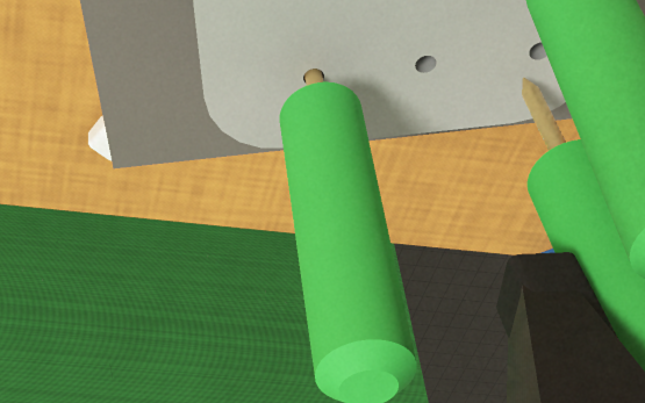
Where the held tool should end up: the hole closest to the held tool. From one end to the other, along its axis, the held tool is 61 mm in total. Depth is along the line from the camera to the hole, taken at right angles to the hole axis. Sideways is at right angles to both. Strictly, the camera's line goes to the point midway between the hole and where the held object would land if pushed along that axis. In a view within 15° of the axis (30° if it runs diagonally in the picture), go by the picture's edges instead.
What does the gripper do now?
Tilt the held tool's back end 3° to the left and 4° further from the camera, pivoting on its leading end. Shift the held tool 3 mm to the right and 3 mm nearer to the camera. Then slide it straight in.
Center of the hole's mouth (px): [540, 51]
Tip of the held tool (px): [523, 78]
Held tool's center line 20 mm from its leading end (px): [572, 176]
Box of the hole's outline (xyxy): [529, 42, 551, 59]
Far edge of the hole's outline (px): [542, 58]
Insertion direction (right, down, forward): [0.00, -0.76, 0.65]
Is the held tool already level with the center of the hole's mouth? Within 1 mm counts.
Yes
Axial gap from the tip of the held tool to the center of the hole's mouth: 0 mm
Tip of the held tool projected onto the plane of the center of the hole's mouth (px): [523, 77]
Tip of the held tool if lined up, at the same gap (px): [540, 51]
